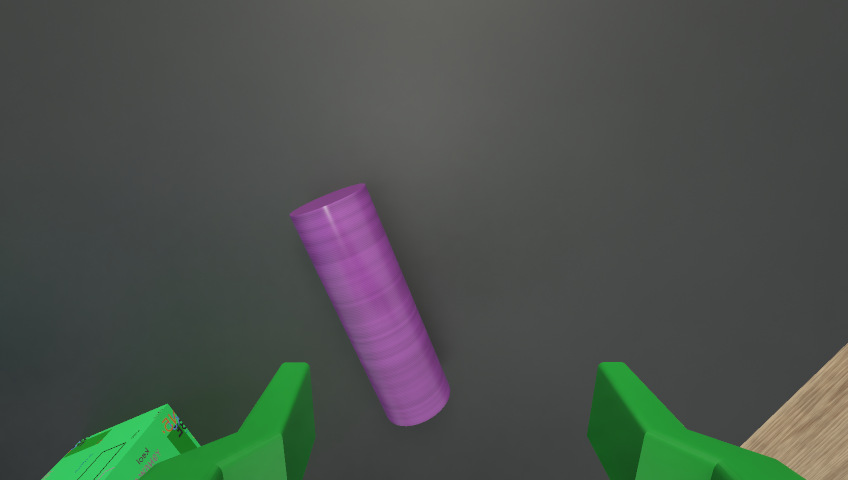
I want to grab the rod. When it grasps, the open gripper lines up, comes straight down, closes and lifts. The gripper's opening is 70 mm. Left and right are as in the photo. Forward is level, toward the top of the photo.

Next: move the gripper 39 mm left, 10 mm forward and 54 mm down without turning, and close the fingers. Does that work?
Yes
